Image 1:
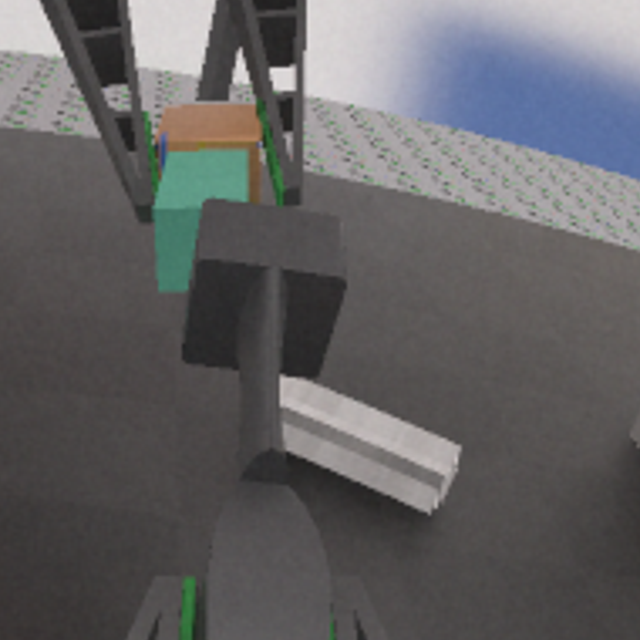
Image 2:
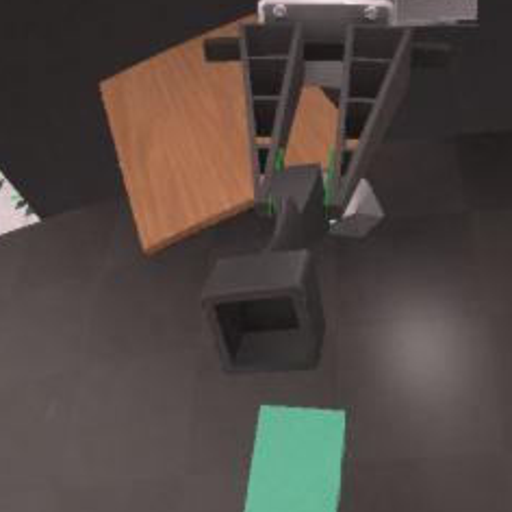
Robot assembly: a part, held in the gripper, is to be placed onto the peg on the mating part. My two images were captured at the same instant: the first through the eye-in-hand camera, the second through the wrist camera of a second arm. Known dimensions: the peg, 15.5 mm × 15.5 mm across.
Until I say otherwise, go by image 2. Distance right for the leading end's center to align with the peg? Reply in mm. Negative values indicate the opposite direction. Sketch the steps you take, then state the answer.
Leading end at (260, 332), peg at (304, 429)
Gap along the axis ≈ 18.2 mm
Pushed straight on, it lands at (248, 409)
Its miss has a component of 58.2 px left
Scale that way ≈ 5.29 px/mm
Offset = 58.2 / 5.29 = 11.0 mm
Final answer: 11.0

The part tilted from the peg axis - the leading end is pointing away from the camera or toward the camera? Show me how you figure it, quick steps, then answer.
Leading end at (260, 332)
50 mm back along its center line: (293, 224)
If it were straight, that would be at (288, 178)
The difference has a component of 39.7 px away from the camera
At about 2.91 px/mm, that's 39.7 / 2.91 = 13.6 mm
Its back end leans asin(13.6 / 50) = 16° that way, so its leading end points toward the camera
Final answer: Toward

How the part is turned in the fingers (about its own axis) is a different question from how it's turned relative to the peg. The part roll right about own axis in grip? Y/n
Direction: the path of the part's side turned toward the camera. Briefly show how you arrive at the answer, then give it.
Across its leading end, its midline runs from (211, 337) to (311, 329)
Square in the fingers, that would run from (210, 330) to (312, 336)
So it's rolled about 10° left
Final answer: No

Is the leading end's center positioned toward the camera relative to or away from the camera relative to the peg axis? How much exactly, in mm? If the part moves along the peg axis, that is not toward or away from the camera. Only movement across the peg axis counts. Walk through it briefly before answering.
Image 2: leading end at (260, 332), peg at (304, 429)
Image 1: leading end at (262, 258), peg at (201, 249)
Let g be the gap along the axis, d the offset away from image 2's camera, and s the offset to the right in image 2
s ≈ -11.0 mm
In image 2 it looks 18.3 mm out along the axis: 0.87 g - 0.5 d - 0.02 s = 18.3
In image 1 it looks 0.3 mm out along the axis: 0.39 g + 0.89 d + 0.25 s = 0.3
Solving: g = 18.2 mm, d = -4.5 mm
Final answer: 4.5 mm toward

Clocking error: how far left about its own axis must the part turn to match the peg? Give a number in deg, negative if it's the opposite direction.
-10

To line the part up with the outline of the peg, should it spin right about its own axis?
Yes

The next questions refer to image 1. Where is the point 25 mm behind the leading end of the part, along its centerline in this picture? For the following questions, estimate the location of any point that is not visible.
(260, 374)

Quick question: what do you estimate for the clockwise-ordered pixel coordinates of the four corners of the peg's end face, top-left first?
(153, 208), (246, 207), (247, 289), (158, 291)

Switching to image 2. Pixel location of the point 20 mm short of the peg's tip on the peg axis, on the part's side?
(313, 346)

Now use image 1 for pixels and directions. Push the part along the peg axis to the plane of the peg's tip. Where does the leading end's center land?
(261, 216)
